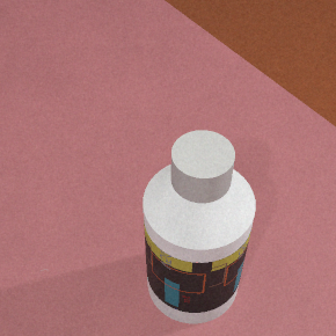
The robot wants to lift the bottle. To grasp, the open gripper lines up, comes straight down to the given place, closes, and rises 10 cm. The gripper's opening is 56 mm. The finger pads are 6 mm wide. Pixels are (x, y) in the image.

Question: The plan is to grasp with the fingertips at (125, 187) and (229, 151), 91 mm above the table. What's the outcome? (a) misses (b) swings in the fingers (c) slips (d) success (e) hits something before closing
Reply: c
